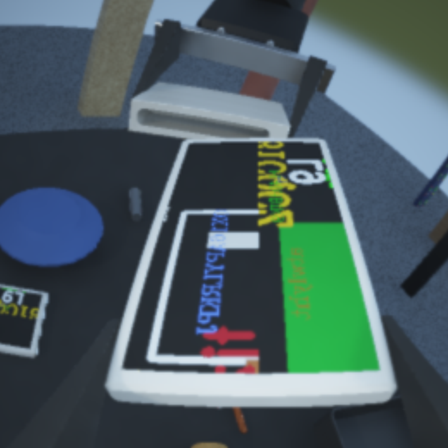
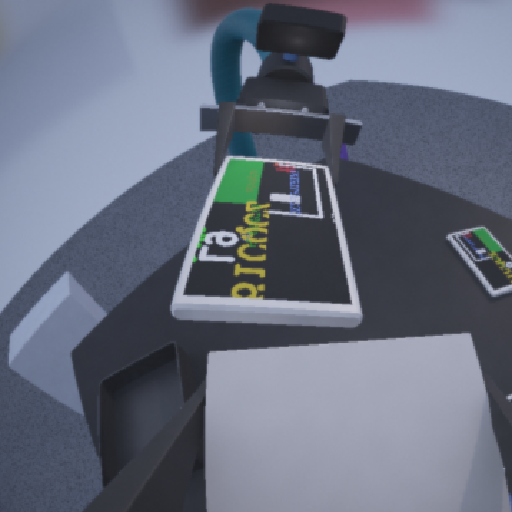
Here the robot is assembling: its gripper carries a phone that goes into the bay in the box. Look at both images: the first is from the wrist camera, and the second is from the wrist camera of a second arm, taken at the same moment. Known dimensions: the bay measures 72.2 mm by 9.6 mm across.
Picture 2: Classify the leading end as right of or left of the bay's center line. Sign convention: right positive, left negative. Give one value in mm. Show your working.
Leading end at (267, 318), bay at (350, 353)
Gap along the axis ≈ 16.2 mm
Pushed straight in, it lands at (267, 360)
Its miss has a component of 83.9 px left
Scale that way ≈ 3.01 px/mm
Offset = 83.9 / 3.01 = 27.9 mm
Answer: -27.9
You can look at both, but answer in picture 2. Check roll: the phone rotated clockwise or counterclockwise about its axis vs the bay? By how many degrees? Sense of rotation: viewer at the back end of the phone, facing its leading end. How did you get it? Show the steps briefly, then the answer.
Across its leading end, its midline runs from (174, 314) to (357, 323)
Matched to the bay, that would run from (179, 326) to (361, 310)
So it's rolled about 12° counterclockwise
Answer: 12° counterclockwise
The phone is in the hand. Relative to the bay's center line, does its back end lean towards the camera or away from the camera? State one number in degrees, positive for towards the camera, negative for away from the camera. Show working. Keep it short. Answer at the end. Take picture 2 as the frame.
Leading end at (267, 318)
50 mm back along its center line: (271, 235)
If it were straight, that would be at (271, 222)
The difference has a component of 11.8 px away from the camera
At about 1.59 px/mm, that's 11.8 / 1.59 = 7.4 mm
Its back end leans asin(7.4 / 50) = 9° that way, so its leading end points towards the camera
Answer: -9
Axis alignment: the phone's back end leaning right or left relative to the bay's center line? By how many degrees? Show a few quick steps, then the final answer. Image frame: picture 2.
Leading end at (267, 318)
50 mm back along its center line: (271, 235)
If it were straight, that would be at (271, 222)
The difference has a component of 1.6 px left
At about 2.17 px/mm, that's 1.6 / 2.17 = 0.7 mm
Its back end leans asin(0.7 / 50) = 1° that way, so its leading end points right
Answer: 1° left
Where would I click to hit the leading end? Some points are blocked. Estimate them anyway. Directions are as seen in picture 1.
(254, 145)
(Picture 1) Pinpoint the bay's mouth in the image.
(202, 125)
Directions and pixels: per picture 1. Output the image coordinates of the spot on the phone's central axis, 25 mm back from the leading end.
(253, 169)
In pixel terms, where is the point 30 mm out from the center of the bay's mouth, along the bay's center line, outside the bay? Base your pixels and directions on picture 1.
(194, 141)
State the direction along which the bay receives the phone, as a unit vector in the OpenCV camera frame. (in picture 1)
[-0.01, -0.57, 0.82]
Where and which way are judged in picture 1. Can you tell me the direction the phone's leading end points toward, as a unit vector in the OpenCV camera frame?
[0.01, -0.69, 0.73]
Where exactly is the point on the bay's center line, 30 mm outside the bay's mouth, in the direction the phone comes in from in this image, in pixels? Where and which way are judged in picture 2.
(341, 281)
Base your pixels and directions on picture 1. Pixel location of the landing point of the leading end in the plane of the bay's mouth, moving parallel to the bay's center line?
(254, 136)
